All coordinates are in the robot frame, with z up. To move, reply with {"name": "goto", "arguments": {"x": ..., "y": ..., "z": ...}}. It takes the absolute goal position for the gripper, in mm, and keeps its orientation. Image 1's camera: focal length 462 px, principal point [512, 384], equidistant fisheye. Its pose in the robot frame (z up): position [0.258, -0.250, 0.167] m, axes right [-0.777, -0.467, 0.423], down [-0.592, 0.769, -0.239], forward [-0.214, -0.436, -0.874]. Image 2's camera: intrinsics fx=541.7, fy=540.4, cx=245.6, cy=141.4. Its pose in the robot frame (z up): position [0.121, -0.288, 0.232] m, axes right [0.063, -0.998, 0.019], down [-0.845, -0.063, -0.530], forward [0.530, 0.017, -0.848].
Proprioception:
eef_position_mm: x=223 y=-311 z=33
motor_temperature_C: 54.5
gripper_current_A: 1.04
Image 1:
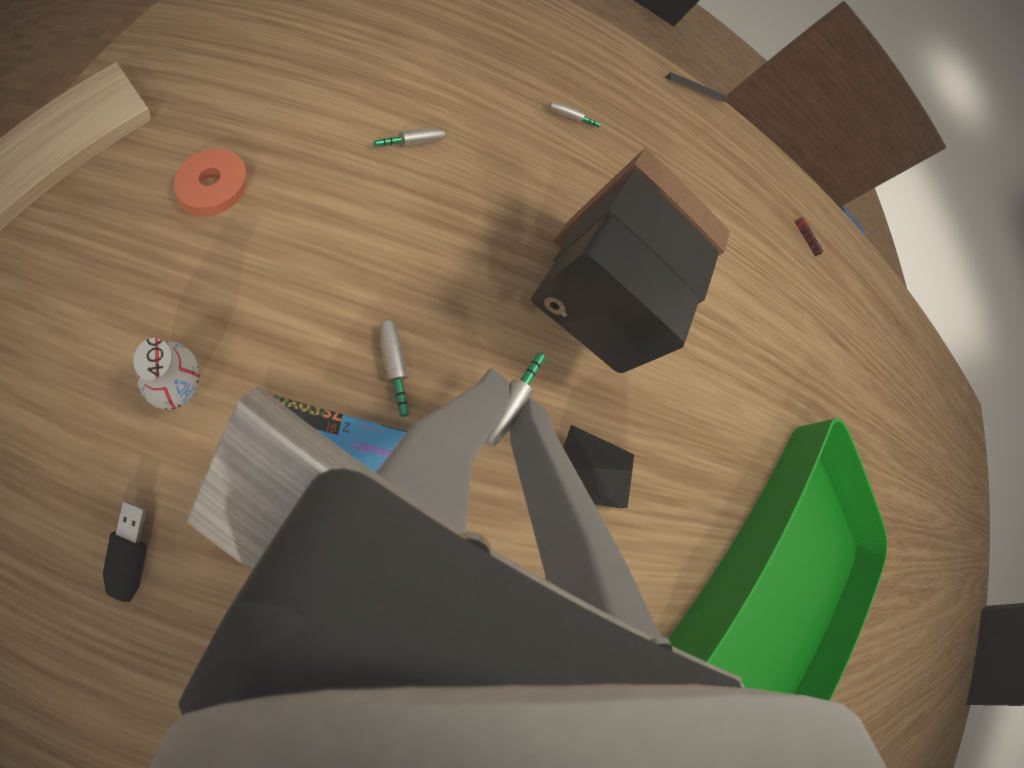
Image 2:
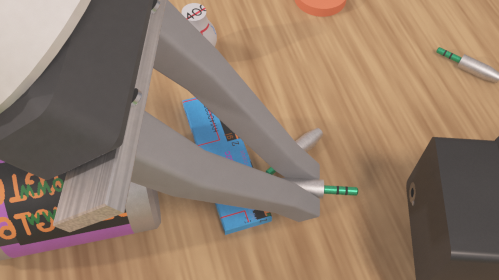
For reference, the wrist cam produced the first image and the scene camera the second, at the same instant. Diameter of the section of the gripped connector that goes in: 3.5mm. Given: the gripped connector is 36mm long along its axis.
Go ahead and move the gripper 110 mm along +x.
{"name": "goto", "arguments": {"x": 333, "y": -311, "z": 33}}
